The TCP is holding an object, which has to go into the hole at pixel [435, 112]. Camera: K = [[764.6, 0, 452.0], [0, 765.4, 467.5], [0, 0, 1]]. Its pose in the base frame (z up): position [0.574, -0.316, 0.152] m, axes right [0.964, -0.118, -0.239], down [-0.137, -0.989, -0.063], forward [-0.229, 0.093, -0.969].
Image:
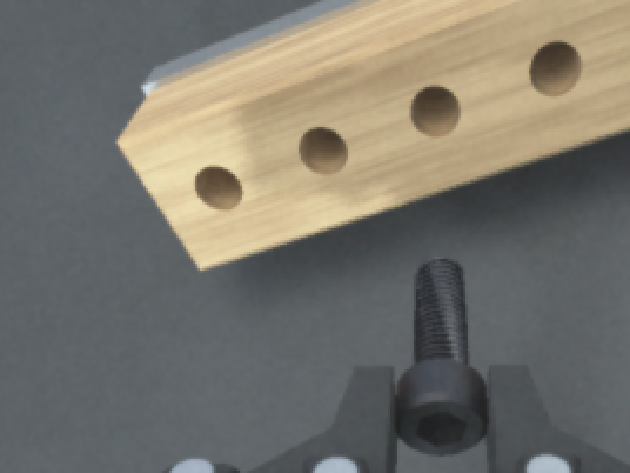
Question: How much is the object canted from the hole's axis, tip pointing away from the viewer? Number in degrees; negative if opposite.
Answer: -5
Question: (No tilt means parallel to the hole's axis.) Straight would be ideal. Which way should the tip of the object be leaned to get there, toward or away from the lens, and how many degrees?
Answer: Away from the lens, 5°
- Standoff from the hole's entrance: 31.5 mm
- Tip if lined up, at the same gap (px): (435, 199)
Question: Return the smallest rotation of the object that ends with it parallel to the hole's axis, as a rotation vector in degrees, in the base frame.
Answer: [-5, 0, 1]
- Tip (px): (440, 275)
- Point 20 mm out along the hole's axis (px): (435, 163)
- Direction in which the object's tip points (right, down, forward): [-0.02, -0.78, 0.63]
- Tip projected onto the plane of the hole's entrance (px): (439, 182)
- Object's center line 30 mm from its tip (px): (441, 416)
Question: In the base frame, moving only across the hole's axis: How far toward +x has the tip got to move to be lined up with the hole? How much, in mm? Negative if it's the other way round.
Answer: +2.8
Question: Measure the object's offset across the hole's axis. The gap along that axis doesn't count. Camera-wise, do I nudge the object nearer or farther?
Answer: nearer
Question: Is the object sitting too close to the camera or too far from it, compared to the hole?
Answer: Too far
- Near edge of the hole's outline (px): (435, 85)
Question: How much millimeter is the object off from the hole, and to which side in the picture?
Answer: 0.7 mm to the right
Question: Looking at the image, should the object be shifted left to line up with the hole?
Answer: Yes
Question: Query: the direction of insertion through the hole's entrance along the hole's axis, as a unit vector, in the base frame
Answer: [-0.07, 0.78, -0.62]
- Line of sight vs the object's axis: 37 degrees
